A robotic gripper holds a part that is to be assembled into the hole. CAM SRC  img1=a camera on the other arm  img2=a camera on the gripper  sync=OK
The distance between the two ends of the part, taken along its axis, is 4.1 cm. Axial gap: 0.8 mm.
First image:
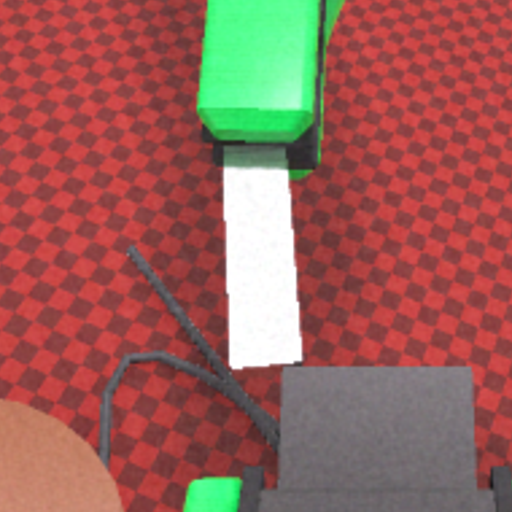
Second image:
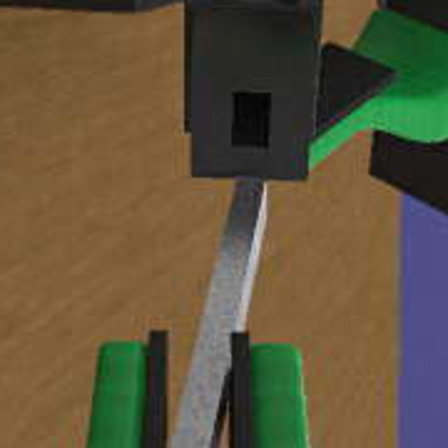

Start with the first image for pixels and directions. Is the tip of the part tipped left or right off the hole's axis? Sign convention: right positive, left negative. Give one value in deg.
6
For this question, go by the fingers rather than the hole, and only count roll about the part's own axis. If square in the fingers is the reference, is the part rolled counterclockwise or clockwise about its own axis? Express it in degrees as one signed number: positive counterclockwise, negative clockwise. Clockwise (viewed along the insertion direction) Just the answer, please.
2
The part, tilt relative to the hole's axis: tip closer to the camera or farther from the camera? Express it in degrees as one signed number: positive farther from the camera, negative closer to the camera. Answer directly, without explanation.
-9
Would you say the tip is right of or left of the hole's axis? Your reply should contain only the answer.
Left
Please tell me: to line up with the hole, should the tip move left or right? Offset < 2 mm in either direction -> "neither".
Right
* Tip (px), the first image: (267, 370)
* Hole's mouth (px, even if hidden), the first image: (377, 379)
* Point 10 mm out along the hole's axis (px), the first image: (377, 283)
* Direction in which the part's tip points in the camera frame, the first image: [0.11, 0.81, -0.57]
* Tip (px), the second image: (251, 197)
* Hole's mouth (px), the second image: (251, 119)
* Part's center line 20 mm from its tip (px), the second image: (222, 330)
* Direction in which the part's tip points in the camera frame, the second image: [0.20, -0.53, 0.82]
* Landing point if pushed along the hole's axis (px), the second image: (251, 193)
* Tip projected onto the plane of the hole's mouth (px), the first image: (267, 379)
